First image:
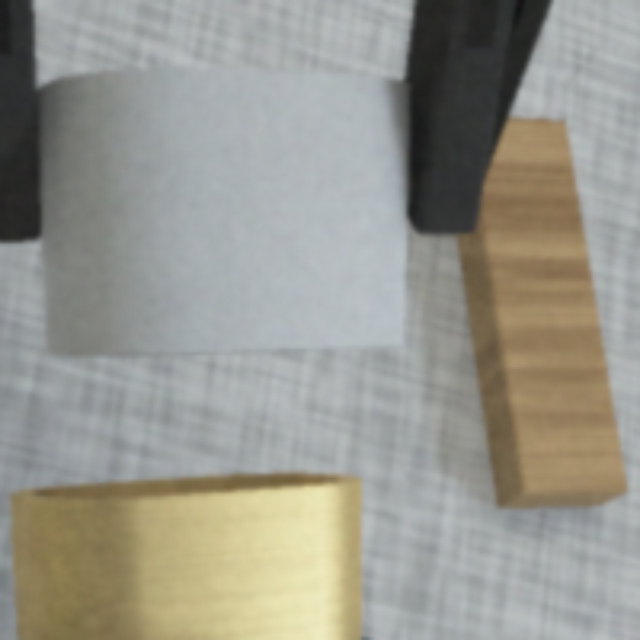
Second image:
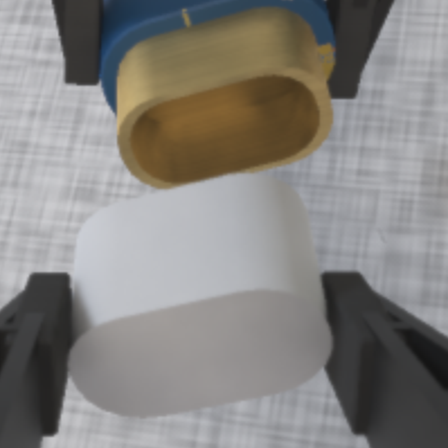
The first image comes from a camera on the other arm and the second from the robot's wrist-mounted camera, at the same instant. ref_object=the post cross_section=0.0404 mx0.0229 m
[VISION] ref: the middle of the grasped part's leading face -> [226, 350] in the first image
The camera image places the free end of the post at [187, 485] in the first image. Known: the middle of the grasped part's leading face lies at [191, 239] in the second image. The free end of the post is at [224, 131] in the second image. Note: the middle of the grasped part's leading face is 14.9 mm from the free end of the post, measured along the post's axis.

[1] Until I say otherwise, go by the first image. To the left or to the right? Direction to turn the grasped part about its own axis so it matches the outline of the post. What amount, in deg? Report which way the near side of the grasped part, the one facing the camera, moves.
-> 0°

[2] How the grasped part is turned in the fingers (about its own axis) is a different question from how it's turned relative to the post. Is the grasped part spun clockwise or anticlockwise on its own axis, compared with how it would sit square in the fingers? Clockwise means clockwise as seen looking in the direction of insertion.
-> Anticlockwise

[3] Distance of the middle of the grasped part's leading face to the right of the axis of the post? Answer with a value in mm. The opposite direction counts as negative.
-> 5

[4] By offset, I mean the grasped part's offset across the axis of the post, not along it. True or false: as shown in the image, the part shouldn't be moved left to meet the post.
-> False

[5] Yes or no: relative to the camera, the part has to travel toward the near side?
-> Yes

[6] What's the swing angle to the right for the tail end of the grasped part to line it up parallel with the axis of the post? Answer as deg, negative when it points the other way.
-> -1

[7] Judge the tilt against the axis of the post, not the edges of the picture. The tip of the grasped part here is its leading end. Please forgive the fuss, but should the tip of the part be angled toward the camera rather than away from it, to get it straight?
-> Yes

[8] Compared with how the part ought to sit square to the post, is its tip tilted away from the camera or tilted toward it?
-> Away from the camera
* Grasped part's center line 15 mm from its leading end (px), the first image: [225, 219]
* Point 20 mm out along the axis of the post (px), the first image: [183, 302]
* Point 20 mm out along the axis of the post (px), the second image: [232, 204]
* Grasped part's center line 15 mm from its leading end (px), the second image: [195, 297]
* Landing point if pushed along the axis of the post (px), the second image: [188, 187]
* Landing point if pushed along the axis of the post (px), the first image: [228, 474]

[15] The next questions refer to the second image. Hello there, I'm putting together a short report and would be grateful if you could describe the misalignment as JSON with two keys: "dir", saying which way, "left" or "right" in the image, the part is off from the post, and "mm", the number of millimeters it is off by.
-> {"dir": "left", "mm": 8}

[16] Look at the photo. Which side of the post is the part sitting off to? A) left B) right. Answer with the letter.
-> A

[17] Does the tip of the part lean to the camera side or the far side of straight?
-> It leans to the far side, by 2°.

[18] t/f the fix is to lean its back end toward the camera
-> false
